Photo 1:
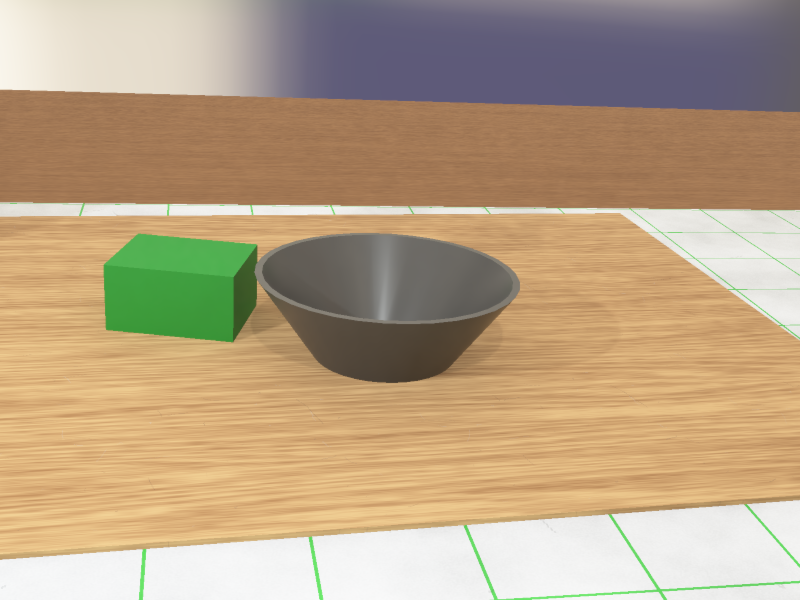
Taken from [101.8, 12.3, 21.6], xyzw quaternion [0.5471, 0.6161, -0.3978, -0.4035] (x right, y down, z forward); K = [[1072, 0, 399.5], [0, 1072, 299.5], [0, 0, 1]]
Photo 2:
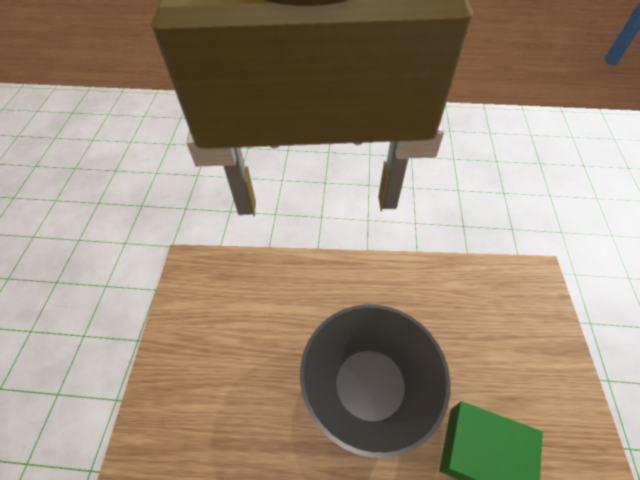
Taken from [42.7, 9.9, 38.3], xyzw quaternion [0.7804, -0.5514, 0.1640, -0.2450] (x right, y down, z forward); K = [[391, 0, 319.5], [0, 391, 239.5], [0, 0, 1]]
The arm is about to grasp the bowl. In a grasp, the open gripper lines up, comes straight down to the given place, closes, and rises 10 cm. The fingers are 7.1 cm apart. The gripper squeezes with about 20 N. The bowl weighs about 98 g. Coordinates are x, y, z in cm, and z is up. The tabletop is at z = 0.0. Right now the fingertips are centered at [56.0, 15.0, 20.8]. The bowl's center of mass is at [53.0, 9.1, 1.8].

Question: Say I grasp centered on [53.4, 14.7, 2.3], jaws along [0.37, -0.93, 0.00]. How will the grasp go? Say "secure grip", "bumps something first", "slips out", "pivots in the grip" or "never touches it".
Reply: pivots in the grip
